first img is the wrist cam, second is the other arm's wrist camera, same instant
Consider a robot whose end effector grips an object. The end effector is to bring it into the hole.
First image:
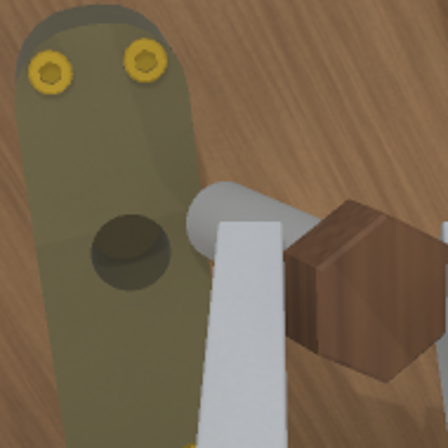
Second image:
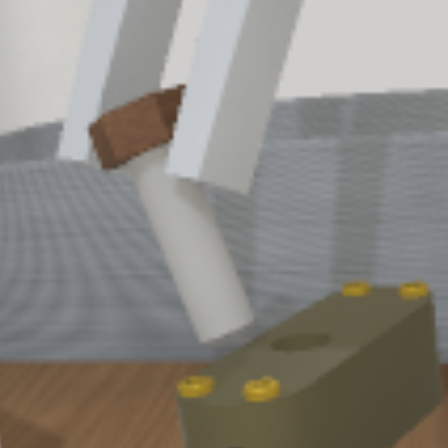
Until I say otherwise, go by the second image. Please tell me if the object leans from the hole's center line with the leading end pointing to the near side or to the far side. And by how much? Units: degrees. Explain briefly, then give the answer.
If it were straight, the object would be seen about 74° from end-on
It's seen about 85° from end-on
Its back end leans 85 - 74 = 11° to the far side, so its leading end points to the near side
Final answer: Near side, 11 degrees
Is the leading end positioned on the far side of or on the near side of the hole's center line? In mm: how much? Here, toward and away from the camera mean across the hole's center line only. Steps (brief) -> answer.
The second image: leading end at (231, 339), hole at (301, 342)
The first image: leading end at (217, 217), hole at (131, 252)
Let g be the gap along the axis, d the offset away from the second image's camera, and s the offset to the right in the second image
s ≈ -12.6 mm
In the second image it looks 2.2 mm out along the axis: 0.96 g + 0.28 d + 0.01 s = 2.2
In the first image it looks -2.0 mm out along the axis: 0.28 g + 0.85 d + 0.44 s = -2.0
Solving: g = 1.3 mm, d = 3.7 mm
Final answer: Far side, 3.7 mm
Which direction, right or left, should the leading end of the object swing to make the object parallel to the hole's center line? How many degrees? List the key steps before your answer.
Leading end at (231, 339)
30 mm back along its center line: (169, 187)
If it were straight, that would be at (210, 177)
The difference has a component of 43.2 px left
At about 5.6 px/mm, that's 43.2 / 5.6 = 7.7 mm
Its back end leans asin(7.7 / 30) = 15° that way, so its leading end points right
Final answer: Left, 15 degrees
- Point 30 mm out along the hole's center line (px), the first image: (147, 321)
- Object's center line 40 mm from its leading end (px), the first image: (360, 287)
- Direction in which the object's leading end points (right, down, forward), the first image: [-0.44, -0.23, 0.87]
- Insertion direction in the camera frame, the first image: [-0.15, -0.28, 0.95]
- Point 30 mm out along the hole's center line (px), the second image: (282, 178)
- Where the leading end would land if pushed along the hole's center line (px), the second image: (232, 346)
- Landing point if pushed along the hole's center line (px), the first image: (216, 215)
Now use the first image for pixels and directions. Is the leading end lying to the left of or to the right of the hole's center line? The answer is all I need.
Right
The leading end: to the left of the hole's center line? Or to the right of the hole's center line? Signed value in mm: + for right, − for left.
13.0
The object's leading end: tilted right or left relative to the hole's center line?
Left
